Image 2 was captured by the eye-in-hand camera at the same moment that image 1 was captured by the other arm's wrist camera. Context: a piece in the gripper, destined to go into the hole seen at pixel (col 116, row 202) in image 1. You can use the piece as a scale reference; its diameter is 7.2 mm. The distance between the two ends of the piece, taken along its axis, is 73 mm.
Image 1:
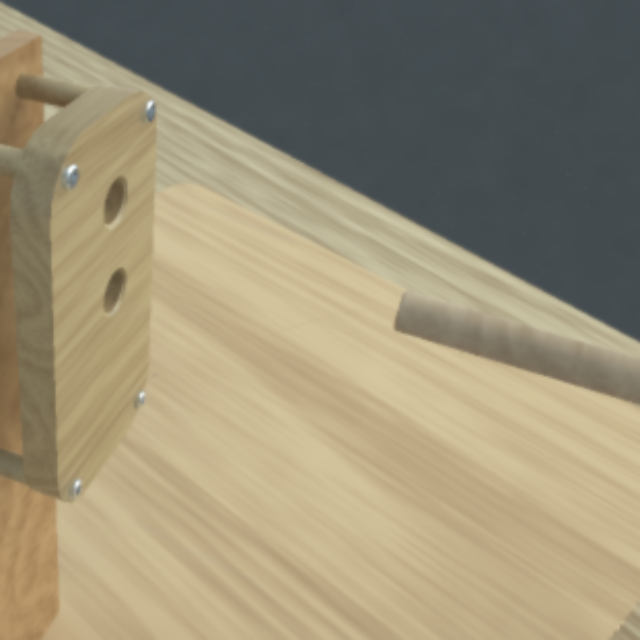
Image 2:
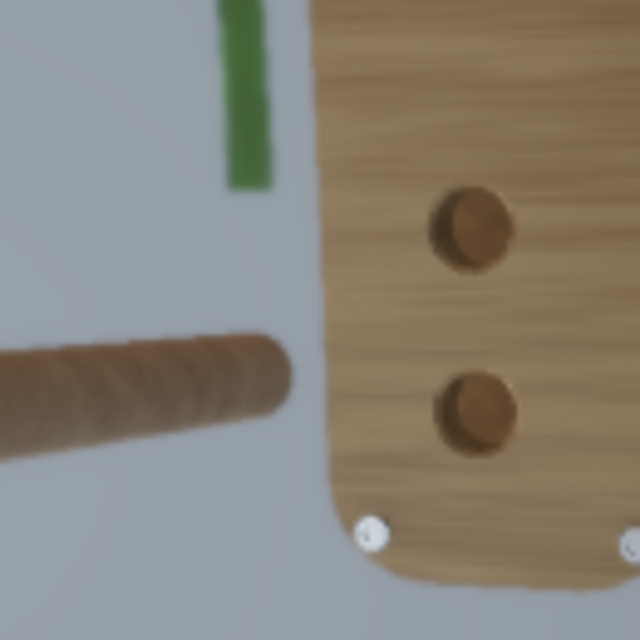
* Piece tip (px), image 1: [398, 310]
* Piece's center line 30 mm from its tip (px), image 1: [582, 364]
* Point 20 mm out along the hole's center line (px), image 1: [220, 228]
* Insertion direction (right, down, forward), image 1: [-0.92, -0.23, 0.33]
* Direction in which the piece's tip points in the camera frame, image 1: [-0.92, -0.27, 0.28]
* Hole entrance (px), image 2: [476, 412]
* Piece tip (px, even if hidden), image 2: [255, 375]
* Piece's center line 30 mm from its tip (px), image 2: [77, 397]
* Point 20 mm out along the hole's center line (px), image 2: [418, 437]
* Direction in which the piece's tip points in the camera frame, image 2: [0.57, -0.08, 0.81]
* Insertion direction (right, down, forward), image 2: [0.55, -0.13, 0.82]
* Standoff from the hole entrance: 51.8 mm
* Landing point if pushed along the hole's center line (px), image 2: [442, 324]
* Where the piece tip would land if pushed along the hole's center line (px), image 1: [124, 238]

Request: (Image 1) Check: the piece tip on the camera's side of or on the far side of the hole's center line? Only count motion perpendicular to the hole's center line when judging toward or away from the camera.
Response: Far side

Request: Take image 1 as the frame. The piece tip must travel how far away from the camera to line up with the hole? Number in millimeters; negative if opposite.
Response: -8.0

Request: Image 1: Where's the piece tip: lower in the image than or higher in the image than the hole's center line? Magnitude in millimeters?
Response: Lower, 6.0 mm

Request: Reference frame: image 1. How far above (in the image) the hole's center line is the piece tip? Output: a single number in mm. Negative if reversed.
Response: -6.0

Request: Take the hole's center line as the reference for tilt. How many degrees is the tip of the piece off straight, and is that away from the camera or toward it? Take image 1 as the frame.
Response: 3°, toward the camera

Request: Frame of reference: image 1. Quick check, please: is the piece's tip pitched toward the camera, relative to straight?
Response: Yes

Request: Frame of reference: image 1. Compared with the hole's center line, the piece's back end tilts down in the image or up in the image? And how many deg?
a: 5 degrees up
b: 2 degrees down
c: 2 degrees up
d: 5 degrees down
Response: b
